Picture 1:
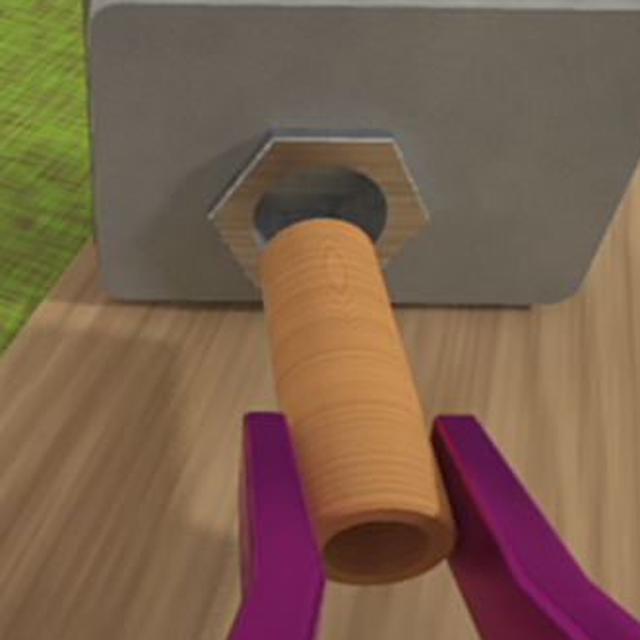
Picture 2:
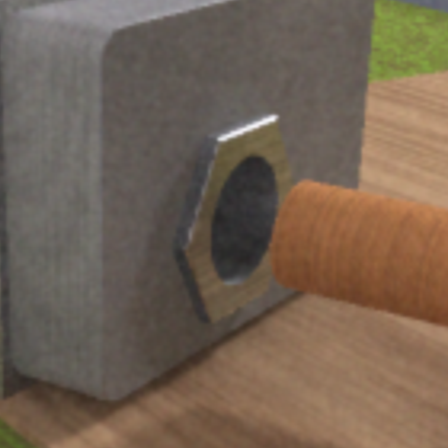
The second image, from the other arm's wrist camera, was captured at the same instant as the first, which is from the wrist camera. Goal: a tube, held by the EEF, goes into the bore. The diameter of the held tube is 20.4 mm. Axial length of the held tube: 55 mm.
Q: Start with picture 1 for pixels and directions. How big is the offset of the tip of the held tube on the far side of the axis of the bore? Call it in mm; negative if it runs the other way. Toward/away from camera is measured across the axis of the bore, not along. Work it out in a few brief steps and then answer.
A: Picture 1: leading end at (316, 263), bore at (319, 220)
Picture 2: leading end at (297, 234), bore at (245, 220)
Let g be the gap along the axis, d the offset away from picture 1's camera, and s the offset to the right in picture 1
s ≈ -2.2 mm
In picture 1 it looks 7.4 mm out along the axis: 0.65 g + 0.76 d + 0.01 s = 7.4
In picture 2 it looks 0.4 mm across the axis (down is positive): 0.79 d - 0.62 s = 0.4
Solving: g = 12.8 mm, d = -1.2 mm
Answer: -1.2
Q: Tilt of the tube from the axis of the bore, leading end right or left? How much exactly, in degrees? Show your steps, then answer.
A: Leading end at (316, 263)
50 mm back along its center line: (369, 516)
If it were straight, that would be at (370, 516)
The difference has a component of 0.7 px left
At about 7.69 px/mm, that's 0.7 / 7.69 = 0.1 mm
Its tail end leans asin(0.1 / 50) = 0° that way
Answer: 0 degrees
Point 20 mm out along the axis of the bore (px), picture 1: (336, 293)
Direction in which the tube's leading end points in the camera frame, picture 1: [0.01, -0.64, 0.77]
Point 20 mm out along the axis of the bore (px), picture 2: (336, 241)
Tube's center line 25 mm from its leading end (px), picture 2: (419, 262)
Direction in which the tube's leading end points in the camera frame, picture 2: [-0.83, -0.27, 0.49]
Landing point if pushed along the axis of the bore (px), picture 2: (238, 221)
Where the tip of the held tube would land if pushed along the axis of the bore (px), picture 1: (306, 218)
